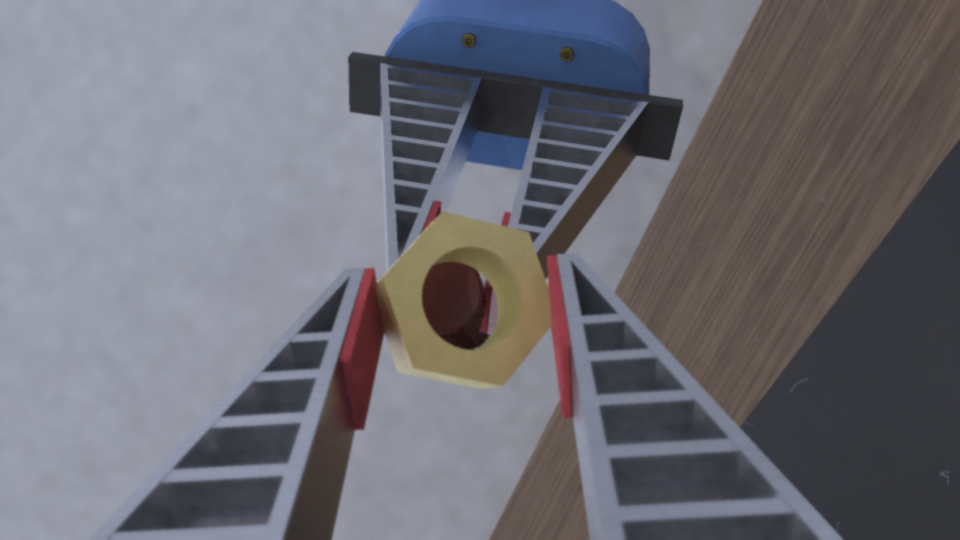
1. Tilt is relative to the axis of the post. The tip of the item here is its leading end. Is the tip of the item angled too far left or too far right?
Too far left
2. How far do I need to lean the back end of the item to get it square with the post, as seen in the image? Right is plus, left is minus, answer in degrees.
-19.1°
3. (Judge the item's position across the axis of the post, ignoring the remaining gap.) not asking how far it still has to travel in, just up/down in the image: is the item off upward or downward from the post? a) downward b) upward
a
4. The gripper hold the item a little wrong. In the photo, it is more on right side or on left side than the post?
Right side
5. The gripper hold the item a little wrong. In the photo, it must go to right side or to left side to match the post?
Left side
